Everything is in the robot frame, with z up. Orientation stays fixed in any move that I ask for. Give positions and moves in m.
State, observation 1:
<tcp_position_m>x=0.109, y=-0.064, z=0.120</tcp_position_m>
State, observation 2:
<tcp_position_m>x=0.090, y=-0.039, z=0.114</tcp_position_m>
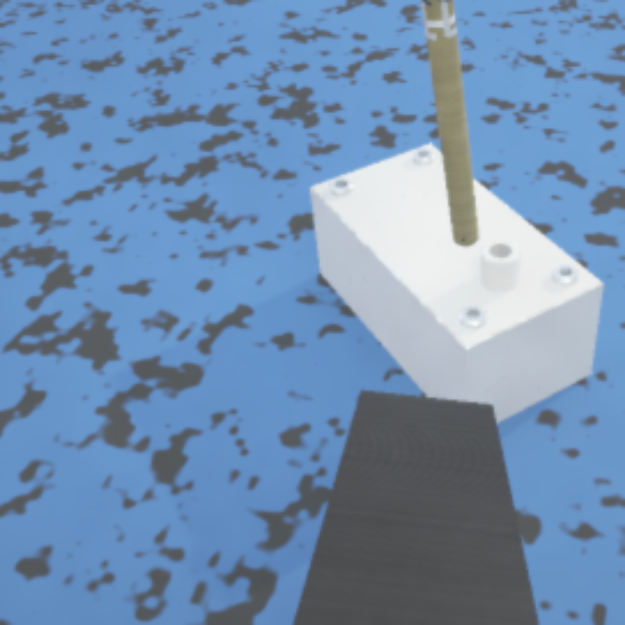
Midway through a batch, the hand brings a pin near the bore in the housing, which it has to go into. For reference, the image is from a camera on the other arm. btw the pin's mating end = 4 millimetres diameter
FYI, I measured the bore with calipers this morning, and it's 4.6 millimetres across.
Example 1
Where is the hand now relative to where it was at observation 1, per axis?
x=-0.019, y=0.025, z=-0.006

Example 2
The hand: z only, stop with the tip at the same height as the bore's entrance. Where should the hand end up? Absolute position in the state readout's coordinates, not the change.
x=0.090, y=-0.039, z=0.086

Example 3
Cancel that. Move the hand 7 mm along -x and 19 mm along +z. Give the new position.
x=0.083, y=-0.039, z=0.133
